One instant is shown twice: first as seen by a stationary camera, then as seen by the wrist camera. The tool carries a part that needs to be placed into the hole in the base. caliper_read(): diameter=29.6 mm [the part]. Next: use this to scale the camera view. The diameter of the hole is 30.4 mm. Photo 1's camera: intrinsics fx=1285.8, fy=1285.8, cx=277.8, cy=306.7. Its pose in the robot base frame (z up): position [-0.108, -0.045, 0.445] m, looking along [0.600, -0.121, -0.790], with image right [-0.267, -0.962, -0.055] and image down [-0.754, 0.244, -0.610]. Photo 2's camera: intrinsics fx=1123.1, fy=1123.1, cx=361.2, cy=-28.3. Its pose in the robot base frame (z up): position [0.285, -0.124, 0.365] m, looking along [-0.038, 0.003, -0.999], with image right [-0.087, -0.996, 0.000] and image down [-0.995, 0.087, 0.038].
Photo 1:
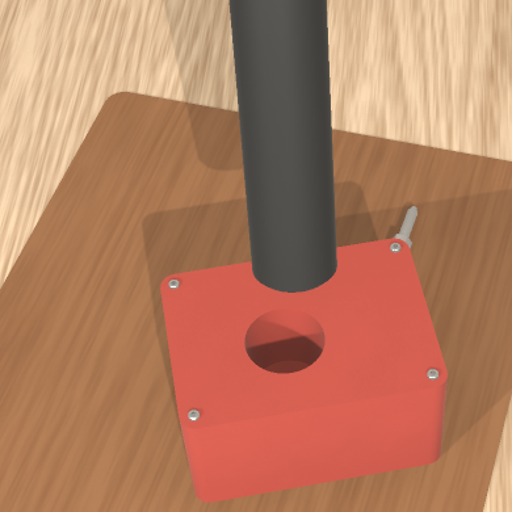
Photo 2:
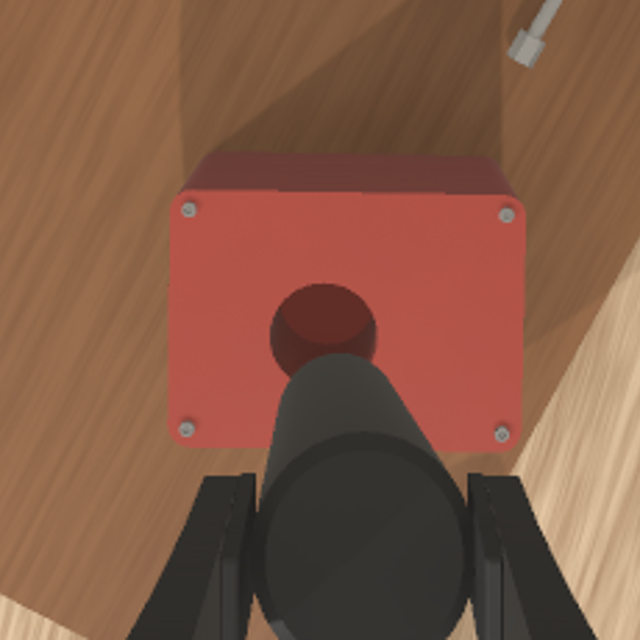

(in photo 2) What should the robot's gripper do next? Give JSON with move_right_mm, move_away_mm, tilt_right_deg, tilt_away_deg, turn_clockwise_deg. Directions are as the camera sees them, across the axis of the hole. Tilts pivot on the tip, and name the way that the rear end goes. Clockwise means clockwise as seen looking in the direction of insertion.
{"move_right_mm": -5.4, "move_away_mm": -3.2, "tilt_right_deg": -1, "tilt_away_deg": 17, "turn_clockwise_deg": 0}
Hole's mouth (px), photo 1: (284, 340)
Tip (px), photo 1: (294, 271)
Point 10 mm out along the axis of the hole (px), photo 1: (283, 324)
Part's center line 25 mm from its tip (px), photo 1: (291, 210)
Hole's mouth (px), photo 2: (323, 336)
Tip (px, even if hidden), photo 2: (338, 416)
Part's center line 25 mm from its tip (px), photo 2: (341, 432)
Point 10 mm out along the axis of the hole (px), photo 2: (322, 349)
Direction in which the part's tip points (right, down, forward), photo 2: [-0.04, 0.25, 0.97]
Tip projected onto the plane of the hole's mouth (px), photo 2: (342, 349)
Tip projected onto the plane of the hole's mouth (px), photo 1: (300, 345)
